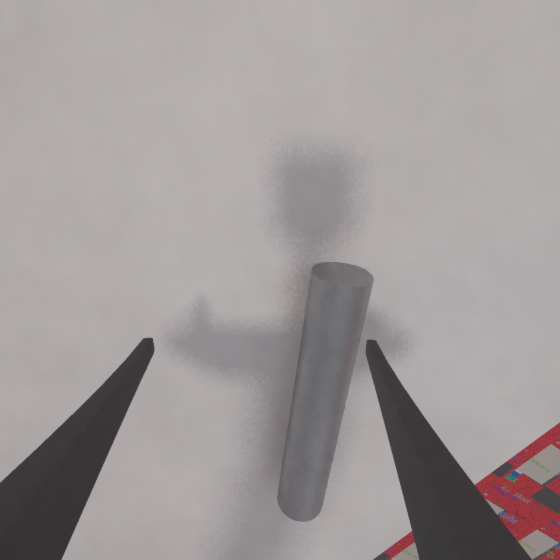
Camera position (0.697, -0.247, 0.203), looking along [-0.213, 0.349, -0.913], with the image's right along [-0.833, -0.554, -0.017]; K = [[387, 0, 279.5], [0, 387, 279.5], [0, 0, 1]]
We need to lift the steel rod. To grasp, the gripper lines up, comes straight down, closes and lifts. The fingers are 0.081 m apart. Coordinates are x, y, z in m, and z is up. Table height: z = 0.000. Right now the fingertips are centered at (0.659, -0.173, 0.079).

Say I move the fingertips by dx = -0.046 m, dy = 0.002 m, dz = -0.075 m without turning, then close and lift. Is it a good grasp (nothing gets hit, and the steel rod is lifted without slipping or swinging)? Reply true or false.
false

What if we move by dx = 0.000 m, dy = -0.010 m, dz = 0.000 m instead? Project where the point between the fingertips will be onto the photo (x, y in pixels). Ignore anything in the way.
(274, 326)

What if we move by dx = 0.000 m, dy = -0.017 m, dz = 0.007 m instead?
(283, 323)

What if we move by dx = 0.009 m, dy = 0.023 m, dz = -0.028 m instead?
(219, 336)

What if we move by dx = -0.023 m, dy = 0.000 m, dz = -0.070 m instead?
(302, 294)

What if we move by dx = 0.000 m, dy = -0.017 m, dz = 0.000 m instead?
(283, 313)

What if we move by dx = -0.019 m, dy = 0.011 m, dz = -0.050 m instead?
(284, 323)

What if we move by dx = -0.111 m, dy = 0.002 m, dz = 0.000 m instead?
(467, 467)

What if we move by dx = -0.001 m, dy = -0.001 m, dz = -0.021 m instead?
(266, 316)
